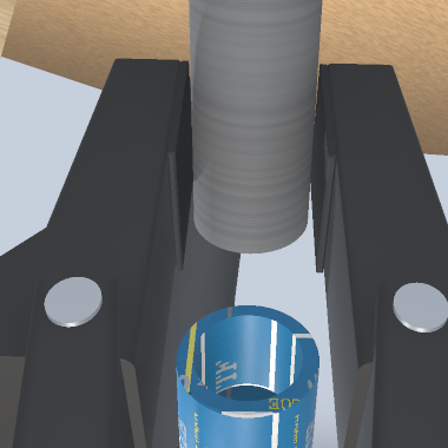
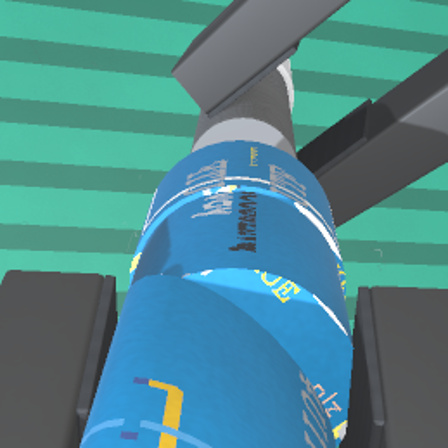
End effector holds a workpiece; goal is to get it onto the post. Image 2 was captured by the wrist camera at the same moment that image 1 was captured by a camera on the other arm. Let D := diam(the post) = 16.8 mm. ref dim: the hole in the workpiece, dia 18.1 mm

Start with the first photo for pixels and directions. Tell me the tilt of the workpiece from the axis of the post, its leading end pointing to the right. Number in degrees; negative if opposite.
0
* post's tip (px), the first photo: [251, 216]
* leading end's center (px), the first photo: [248, 355]
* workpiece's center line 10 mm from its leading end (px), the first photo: [247, 397]
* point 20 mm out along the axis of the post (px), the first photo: [248, 316]
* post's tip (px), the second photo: [243, 173]
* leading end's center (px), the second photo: [240, 231]
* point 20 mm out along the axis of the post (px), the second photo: [241, 212]
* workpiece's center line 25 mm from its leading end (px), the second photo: [236, 305]
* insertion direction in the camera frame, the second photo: [-0.02, -0.40, 0.92]
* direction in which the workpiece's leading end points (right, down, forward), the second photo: [-0.02, -0.40, 0.92]
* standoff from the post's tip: 28.6 mm
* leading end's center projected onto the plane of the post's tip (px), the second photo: [243, 173]
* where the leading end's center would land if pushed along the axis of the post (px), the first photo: [251, 216]
